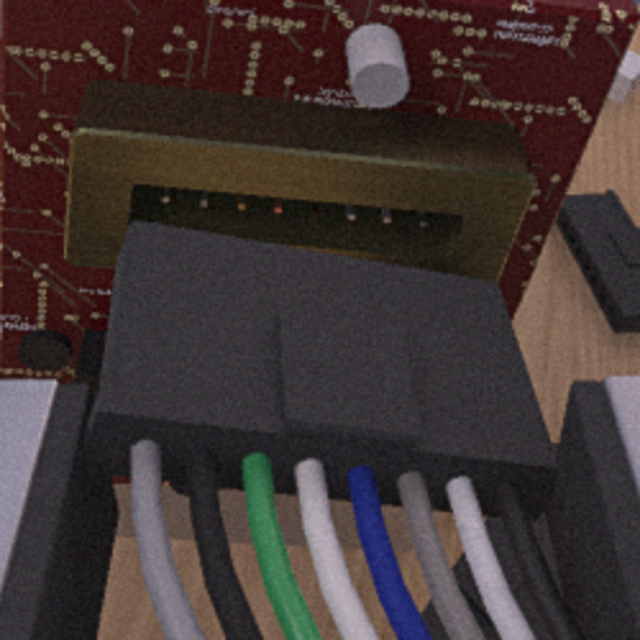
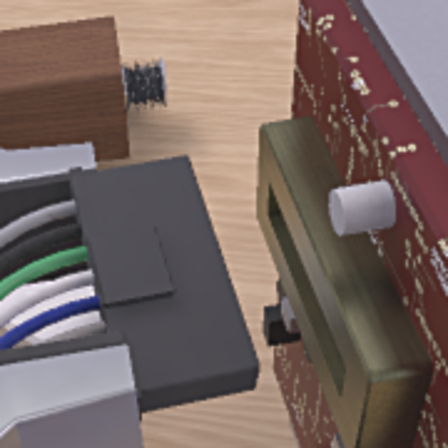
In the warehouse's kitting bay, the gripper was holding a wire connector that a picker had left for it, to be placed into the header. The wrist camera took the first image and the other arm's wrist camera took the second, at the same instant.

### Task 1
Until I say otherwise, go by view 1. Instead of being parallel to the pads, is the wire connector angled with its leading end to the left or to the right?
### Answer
left
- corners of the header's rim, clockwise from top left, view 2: (269, 180), (346, 368), (341, 400), (267, 214)
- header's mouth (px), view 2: (302, 283)
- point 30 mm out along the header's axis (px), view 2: (99, 319)
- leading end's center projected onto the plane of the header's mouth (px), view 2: (306, 250)
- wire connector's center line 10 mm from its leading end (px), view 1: (324, 374)
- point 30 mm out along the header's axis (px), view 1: (306, 523)
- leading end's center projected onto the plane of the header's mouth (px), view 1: (308, 177)
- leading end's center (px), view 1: (313, 274)
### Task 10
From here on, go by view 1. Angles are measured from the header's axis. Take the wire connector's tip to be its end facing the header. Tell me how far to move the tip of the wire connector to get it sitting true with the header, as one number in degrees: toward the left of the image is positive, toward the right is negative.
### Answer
-3°
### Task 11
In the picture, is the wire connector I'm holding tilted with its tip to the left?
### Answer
Yes
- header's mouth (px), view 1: (296, 222)
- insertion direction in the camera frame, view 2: [0.98, -0.17, 0.06]
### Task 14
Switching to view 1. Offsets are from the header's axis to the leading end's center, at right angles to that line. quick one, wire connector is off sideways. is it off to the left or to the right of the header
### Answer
to the right
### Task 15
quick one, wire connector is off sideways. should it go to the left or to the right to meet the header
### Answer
to the left
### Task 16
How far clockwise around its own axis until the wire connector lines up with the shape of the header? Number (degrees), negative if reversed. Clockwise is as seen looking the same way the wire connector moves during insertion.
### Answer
-9
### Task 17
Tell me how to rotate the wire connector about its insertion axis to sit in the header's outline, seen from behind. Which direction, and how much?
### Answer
Counterclockwise, 9 degrees
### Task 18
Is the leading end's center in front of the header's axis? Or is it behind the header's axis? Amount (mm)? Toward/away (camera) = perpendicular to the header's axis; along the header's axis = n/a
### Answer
in front, 6.8 mm
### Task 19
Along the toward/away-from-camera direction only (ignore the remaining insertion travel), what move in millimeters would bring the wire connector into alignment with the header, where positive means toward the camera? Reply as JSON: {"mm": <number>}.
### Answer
{"mm": -6.8}
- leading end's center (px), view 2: (220, 265)
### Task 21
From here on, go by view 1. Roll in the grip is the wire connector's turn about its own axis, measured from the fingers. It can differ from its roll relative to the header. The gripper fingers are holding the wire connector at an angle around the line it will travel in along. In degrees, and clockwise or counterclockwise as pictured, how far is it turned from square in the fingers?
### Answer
20 degrees, clockwise
